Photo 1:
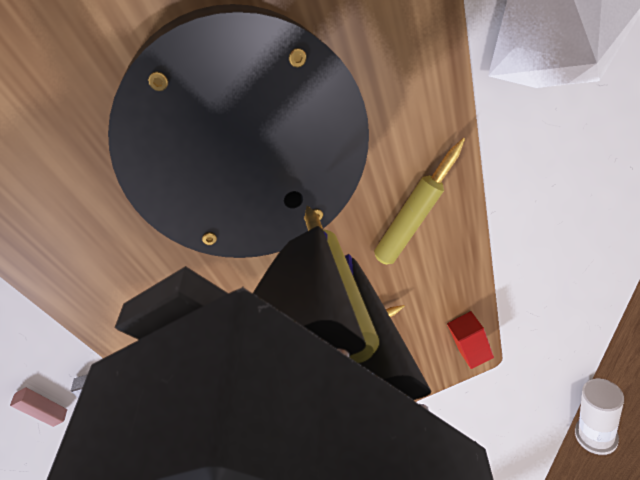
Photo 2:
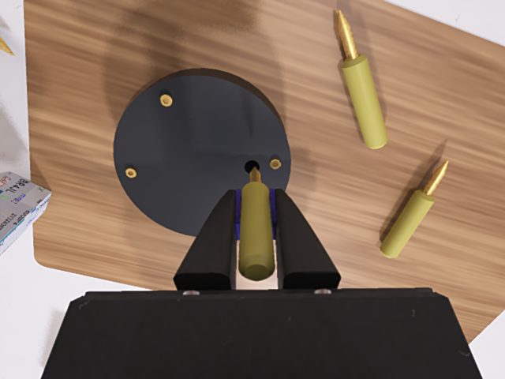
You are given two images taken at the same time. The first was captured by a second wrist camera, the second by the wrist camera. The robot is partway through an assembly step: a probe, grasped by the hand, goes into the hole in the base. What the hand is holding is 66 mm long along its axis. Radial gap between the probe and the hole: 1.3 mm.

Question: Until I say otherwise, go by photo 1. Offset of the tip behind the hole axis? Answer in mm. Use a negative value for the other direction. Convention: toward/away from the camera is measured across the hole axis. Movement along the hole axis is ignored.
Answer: 0.0
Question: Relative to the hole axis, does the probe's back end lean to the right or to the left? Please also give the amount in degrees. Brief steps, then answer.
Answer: Tip at (307, 206)
50 mm back along its center line: (342, 306)
If it were straight, that would be at (348, 302)
The difference has a component of 6.7 px to the left
At about 3.76 px/mm, that's 6.7 / 3.76 = 1.8 mm
Its back end leans asin(1.8 / 50) = 2° that way, so its tip points to the right
Answer: 2° left
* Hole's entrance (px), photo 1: (293, 199)
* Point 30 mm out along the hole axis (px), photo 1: (311, 246)
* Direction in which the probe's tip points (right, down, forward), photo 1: [-0.20, -0.61, 0.76]
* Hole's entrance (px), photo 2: (251, 167)
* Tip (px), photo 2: (254, 167)
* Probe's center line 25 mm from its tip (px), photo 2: (255, 196)
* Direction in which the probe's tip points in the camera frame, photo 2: [0.01, -0.54, 0.84]
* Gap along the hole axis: 7.5 mm
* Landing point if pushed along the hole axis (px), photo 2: (254, 160)
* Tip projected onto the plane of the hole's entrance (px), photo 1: (302, 196)
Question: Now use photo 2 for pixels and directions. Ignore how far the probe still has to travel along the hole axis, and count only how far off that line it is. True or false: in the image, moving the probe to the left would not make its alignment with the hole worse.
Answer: True
